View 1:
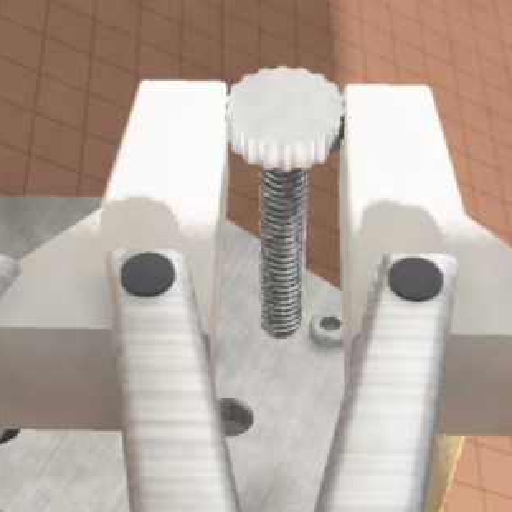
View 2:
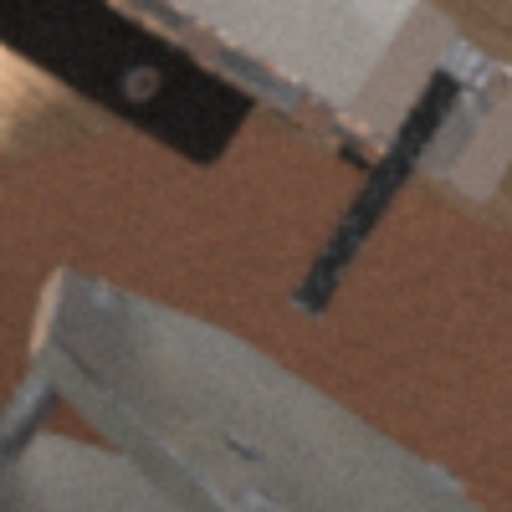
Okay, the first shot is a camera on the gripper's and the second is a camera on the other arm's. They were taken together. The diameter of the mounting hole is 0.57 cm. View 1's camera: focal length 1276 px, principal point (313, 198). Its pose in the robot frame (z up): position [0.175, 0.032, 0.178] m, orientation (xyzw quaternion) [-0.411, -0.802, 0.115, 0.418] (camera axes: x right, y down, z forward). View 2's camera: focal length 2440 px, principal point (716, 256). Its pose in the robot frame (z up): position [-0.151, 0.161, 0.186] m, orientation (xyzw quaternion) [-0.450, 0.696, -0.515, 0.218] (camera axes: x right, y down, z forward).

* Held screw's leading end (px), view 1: (281, 324)
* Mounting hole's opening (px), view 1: (227, 416)
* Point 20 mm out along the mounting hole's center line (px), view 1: (233, 298)
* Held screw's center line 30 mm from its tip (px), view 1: (284, 130)
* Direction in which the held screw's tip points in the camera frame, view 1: [-0.03, 0.71, 0.70]
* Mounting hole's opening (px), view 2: (245, 450)
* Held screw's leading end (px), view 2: (302, 310)
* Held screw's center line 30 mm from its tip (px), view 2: (452, 76)
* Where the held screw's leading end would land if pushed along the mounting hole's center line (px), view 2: (211, 435)
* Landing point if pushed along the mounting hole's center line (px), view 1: (273, 422)
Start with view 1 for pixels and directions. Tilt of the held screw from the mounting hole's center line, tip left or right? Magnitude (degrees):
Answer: Right, 2 degrees
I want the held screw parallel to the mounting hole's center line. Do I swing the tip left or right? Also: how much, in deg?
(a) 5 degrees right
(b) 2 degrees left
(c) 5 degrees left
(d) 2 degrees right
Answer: b
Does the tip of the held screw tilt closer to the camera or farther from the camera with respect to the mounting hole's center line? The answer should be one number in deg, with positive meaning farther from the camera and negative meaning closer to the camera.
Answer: 7
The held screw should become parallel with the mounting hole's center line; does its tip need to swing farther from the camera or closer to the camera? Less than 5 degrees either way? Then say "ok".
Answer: Closer
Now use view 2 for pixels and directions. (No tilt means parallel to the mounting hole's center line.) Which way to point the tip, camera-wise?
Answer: Away from the camera.
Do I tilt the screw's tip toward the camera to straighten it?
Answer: No.
